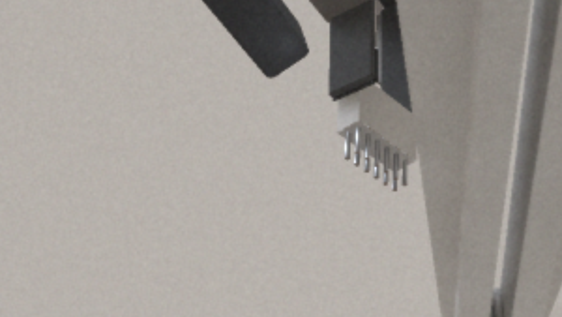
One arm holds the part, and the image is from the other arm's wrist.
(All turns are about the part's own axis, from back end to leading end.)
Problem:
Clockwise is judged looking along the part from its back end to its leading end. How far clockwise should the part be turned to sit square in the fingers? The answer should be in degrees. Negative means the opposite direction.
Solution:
-12.2
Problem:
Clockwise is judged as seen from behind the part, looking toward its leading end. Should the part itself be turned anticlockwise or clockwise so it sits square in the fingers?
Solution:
Anticlockwise
